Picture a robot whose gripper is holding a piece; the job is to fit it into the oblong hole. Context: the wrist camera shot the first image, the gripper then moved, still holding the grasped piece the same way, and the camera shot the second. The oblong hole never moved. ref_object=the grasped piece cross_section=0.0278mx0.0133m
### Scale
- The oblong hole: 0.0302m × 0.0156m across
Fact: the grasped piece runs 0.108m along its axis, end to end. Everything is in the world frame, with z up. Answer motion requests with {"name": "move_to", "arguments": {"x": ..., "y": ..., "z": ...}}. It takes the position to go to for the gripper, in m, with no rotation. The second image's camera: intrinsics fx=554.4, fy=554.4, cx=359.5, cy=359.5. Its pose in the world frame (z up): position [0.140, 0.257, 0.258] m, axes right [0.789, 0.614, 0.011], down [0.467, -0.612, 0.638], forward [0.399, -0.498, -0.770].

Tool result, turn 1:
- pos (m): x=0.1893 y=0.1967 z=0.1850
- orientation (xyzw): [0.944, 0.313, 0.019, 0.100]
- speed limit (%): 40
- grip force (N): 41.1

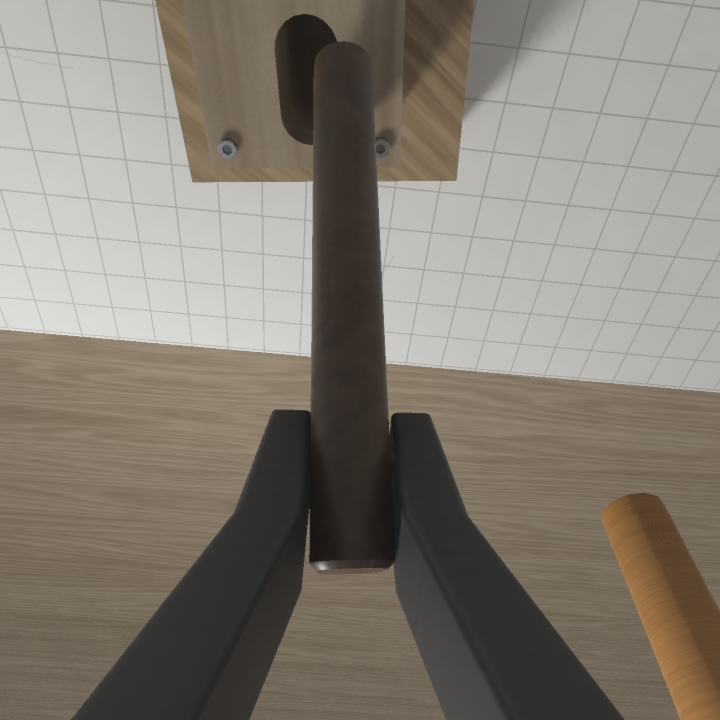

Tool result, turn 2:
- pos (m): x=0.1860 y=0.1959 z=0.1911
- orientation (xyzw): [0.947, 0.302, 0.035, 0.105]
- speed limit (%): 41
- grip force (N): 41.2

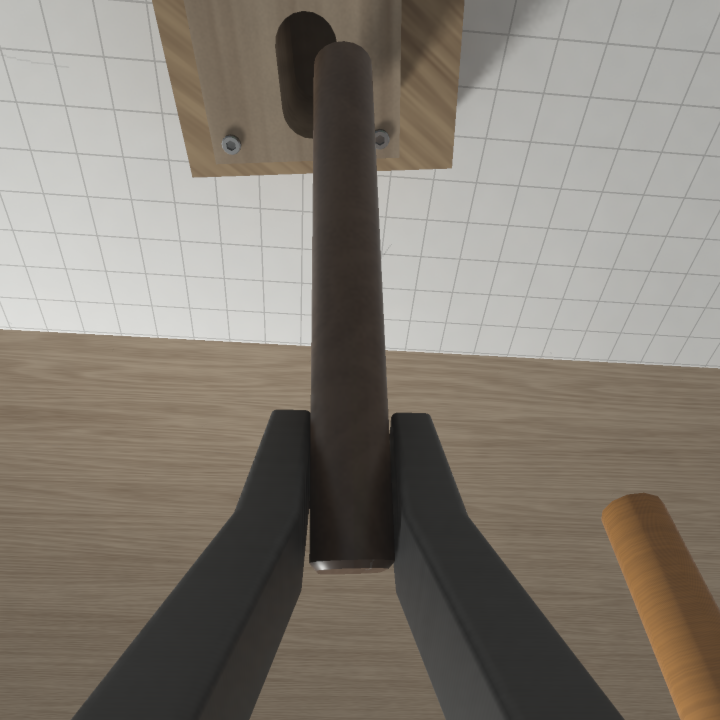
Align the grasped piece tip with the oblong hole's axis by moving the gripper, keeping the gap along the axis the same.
{"name": "move_to", "arguments": {"x": 0.1792, "y": 0.1903, "z": 0.1911}}

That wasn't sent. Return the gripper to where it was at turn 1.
{"name": "move_to", "arguments": {"x": 0.1893, "y": 0.1967, "z": 0.1850}}

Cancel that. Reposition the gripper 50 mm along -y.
{"name": "move_to", "arguments": {"x": 0.1860, "y": 0.1459, "z": 0.1911}}

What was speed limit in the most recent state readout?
41%
